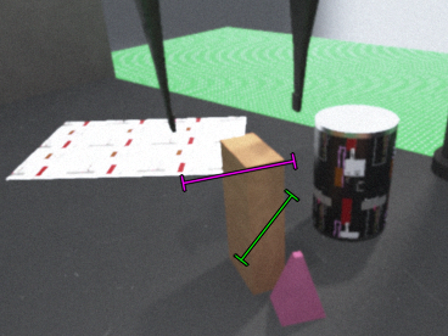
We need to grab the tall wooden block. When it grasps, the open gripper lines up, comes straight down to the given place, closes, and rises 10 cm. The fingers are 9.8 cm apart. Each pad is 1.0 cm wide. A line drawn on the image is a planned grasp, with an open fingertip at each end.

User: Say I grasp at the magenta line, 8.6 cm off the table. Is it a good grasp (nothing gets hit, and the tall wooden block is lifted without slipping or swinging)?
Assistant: Yes
